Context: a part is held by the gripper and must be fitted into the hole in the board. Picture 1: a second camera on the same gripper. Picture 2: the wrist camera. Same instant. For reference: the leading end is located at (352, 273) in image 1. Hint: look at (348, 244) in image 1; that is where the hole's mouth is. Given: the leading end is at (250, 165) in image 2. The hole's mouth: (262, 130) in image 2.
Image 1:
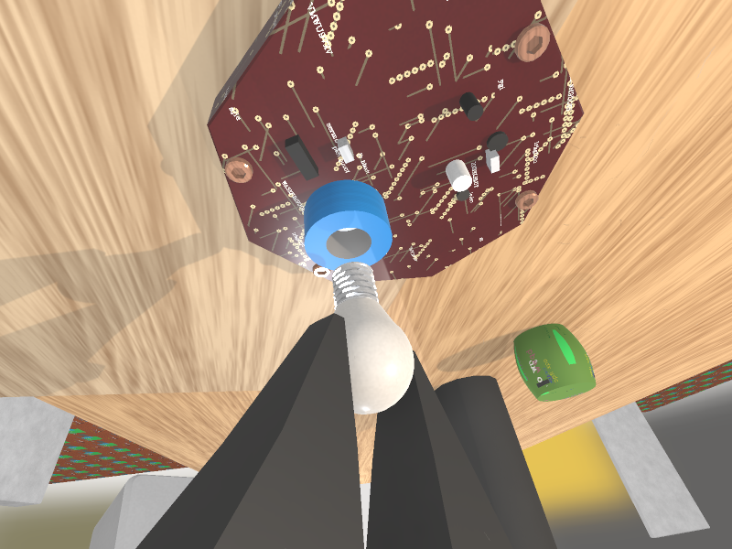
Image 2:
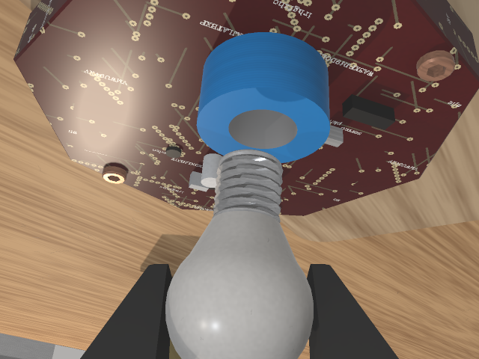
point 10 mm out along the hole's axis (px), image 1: (352, 270)
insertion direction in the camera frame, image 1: [-0.12, -0.79, 0.60]
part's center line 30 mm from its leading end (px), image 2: (237, 333)
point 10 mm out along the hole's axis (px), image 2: (260, 175)
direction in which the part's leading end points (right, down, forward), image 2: [0.08, -0.88, 0.48]
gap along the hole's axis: 9.0 mm
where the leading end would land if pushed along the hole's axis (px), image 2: (252, 124)
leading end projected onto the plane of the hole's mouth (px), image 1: (349, 250)
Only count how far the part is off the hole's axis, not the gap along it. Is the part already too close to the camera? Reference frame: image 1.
No
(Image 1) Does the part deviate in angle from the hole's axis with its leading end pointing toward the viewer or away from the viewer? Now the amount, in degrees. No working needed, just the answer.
toward, 1°
